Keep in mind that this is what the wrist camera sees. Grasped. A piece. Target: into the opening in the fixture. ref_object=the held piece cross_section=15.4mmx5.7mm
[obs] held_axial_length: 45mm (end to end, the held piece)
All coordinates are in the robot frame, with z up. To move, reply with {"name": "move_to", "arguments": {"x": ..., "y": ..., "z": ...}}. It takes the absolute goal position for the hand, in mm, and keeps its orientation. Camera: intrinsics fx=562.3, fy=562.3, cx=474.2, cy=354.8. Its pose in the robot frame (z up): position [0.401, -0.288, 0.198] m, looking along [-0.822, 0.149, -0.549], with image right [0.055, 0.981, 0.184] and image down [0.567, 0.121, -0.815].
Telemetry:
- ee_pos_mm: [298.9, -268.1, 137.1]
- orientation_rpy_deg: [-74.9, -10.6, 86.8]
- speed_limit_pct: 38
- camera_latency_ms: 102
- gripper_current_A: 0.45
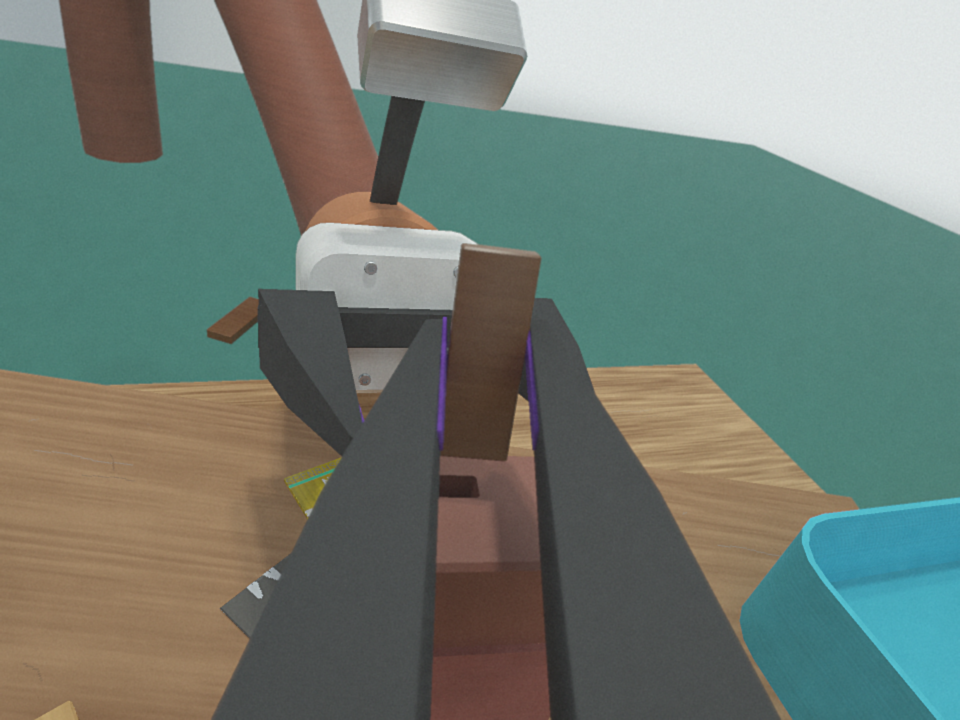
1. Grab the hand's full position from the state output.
[298.9, -268.1, 137.1]
